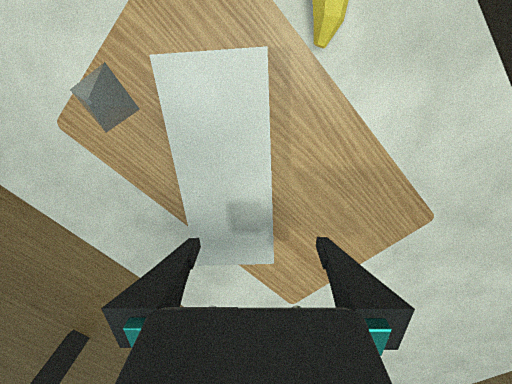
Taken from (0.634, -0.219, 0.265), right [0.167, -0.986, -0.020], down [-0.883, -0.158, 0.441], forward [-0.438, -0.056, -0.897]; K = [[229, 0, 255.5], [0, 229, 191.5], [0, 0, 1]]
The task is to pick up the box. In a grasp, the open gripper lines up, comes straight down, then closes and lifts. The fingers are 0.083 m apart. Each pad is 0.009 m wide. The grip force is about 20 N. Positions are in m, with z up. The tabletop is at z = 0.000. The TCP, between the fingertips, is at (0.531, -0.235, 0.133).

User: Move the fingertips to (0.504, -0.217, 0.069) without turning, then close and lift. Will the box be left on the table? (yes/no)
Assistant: yes

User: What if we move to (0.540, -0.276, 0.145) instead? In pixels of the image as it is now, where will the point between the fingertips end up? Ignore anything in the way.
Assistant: (319, 250)

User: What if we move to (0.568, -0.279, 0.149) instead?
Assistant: (341, 220)

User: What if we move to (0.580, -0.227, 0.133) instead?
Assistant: (258, 176)

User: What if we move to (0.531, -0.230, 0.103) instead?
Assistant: (251, 217)
